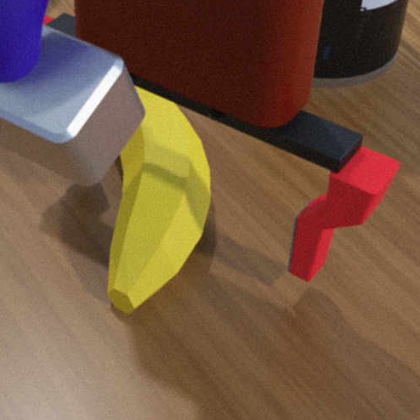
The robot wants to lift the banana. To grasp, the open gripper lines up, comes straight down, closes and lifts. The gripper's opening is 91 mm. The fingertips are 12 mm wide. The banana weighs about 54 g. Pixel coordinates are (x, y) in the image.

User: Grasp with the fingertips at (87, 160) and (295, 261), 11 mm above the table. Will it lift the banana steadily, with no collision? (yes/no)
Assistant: yes
